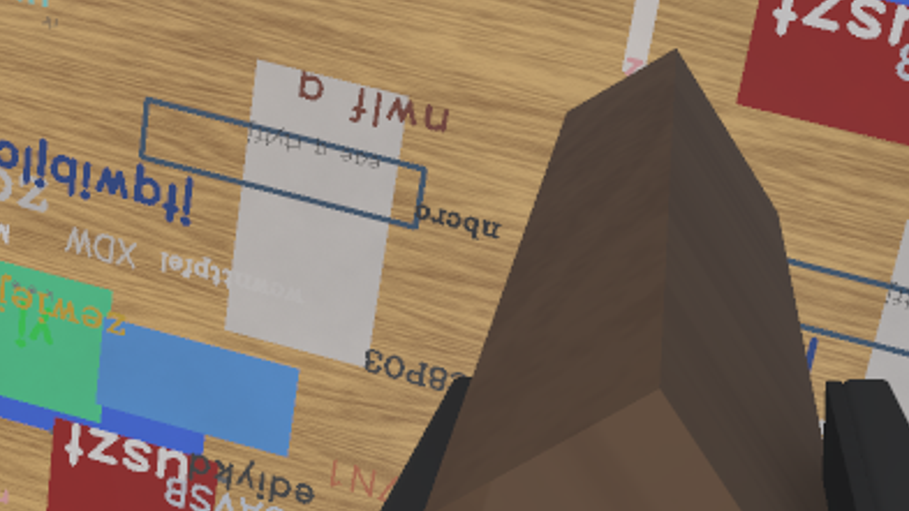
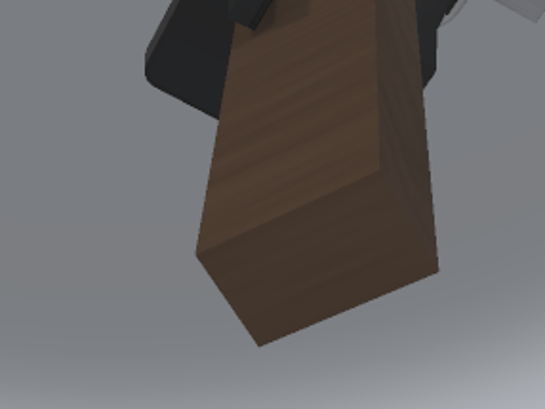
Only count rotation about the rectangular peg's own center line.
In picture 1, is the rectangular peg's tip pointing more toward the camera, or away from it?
Away
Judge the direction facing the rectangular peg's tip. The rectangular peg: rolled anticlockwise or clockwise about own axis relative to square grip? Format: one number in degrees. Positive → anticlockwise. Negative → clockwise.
-31
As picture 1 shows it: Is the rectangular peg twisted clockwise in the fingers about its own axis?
No
